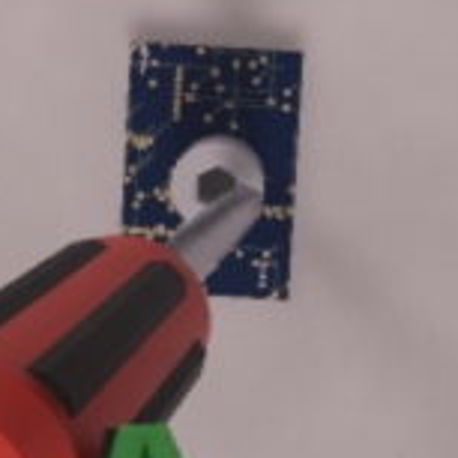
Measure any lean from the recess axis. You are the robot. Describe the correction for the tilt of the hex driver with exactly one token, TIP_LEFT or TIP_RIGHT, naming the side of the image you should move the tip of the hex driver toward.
TIP_LEFT

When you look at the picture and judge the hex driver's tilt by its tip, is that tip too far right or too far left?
The tip is too far right.

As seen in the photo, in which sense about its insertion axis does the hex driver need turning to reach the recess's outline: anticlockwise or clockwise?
clockwise

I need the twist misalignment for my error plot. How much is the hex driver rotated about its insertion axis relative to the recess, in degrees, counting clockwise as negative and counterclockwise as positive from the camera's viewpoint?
11°

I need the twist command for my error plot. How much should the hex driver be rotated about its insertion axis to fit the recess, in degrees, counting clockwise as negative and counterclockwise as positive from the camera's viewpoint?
-11°

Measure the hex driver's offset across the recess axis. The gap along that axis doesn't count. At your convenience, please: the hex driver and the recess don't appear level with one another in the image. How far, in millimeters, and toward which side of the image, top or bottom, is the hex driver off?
Toward the bottom, 2 mm

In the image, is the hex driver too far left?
No

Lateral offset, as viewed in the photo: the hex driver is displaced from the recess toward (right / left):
Right
